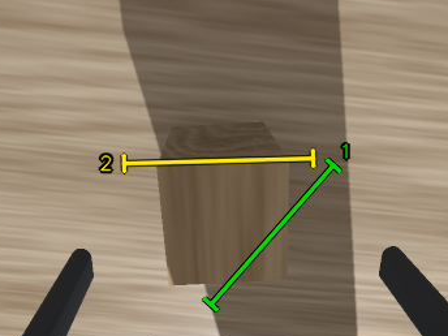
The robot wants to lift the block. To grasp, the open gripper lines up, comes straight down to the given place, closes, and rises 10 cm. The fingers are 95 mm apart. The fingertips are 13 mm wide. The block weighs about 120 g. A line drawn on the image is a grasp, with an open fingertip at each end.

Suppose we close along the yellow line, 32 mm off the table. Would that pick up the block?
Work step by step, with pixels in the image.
Open fingertips: (124, 163) and (313, 158)
Way in: clear.
The fingers overlap it by 39 mm from their tips.
Width at the pads: 52 mm
Once gripped, the pads press on it head-on.
Weight: about 120 g
Center of mass: (221, 193), 16 mm horizontally from the middle of where it's gripped
The pads can hold that.
Answer: Yes.
